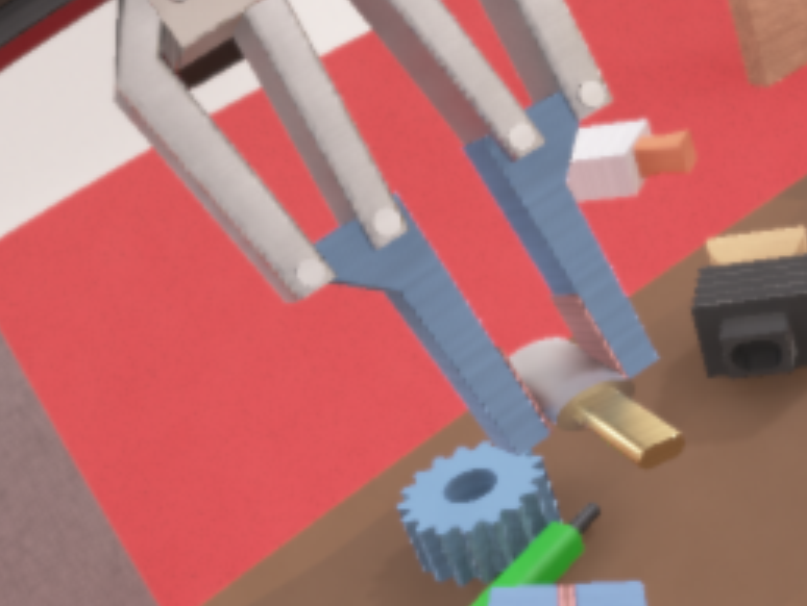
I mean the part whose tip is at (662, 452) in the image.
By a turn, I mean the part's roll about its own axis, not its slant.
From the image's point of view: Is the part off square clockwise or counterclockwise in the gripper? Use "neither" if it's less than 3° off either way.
Clockwise

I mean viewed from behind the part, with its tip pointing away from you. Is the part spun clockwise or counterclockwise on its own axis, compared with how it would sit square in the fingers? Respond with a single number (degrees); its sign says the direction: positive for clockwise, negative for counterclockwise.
-13

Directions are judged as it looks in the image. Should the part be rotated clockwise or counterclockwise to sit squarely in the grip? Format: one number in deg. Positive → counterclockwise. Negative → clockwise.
13

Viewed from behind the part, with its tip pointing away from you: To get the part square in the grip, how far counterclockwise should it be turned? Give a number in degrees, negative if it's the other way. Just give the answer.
-13
